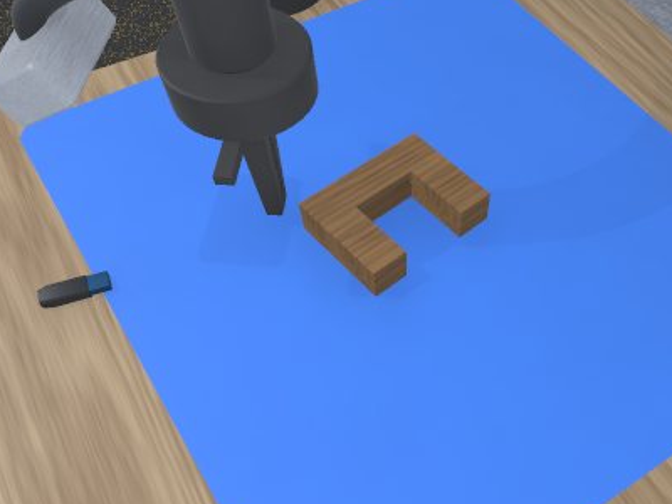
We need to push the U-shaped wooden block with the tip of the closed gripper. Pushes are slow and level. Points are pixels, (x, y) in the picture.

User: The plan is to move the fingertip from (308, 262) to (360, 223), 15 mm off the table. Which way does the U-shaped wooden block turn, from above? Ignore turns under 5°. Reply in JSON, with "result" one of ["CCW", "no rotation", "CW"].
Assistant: {"result": "no rotation"}
